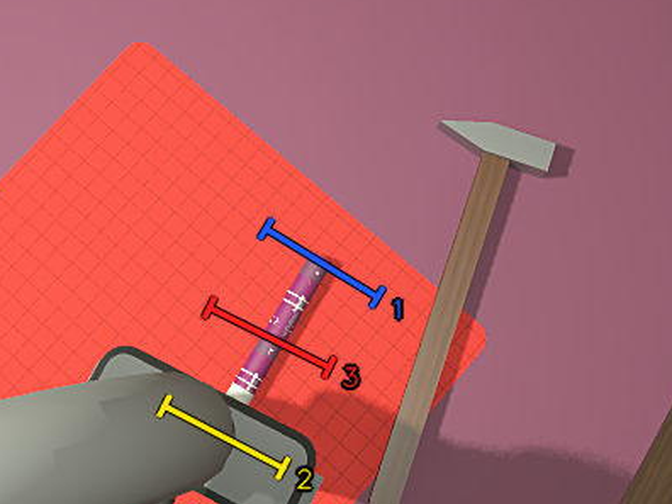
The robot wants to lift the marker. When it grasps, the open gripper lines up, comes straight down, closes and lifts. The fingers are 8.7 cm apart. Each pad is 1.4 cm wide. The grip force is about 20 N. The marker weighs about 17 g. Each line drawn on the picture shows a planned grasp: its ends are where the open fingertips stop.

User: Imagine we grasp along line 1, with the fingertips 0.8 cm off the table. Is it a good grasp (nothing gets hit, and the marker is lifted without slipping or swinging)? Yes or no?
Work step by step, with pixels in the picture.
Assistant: Open fingertips: (266, 228) and (377, 297)
Way in: clear.
The fingers overlap it by 0.8 cm from their tips.
Width at the pads: 1.5 cm
Once gripped, the pads press on it about 5° from head-on.
Weight: about 17 g
Center of mass: (267, 349), 6.7 cm horizontally from the middle of where it's gripped
The pads can hold that.
Answer: Yes
